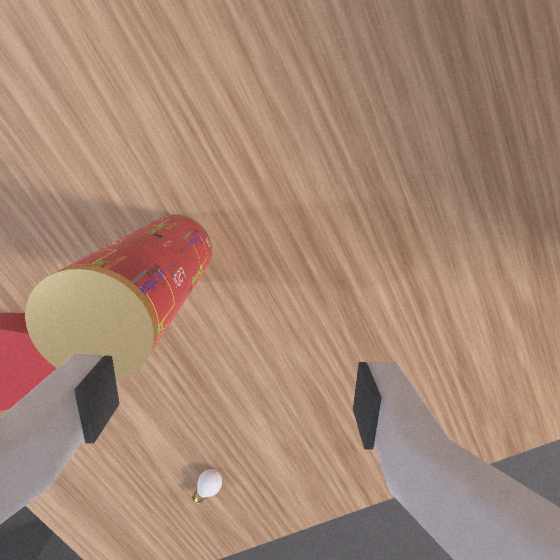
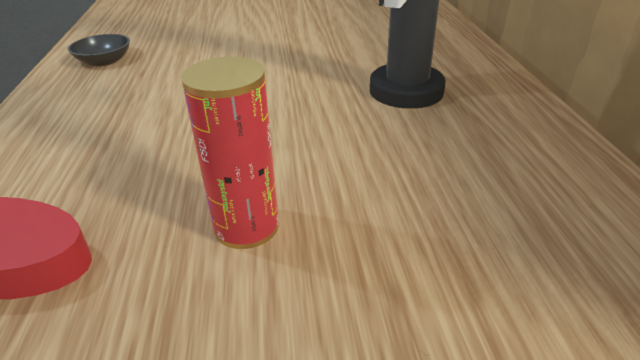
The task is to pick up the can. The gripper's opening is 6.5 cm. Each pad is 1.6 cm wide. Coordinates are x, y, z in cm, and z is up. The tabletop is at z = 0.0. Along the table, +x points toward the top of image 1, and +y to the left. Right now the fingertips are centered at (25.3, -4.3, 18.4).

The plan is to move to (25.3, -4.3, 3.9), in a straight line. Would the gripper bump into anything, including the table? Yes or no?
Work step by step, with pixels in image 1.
Path of the gripper's tip: (236, 382) to (261, 248)
Height above the table: 18.4 cm to 3.9 cm
After 5.0 cm, a finger hits the can at (150, 319).
Answer: Yes
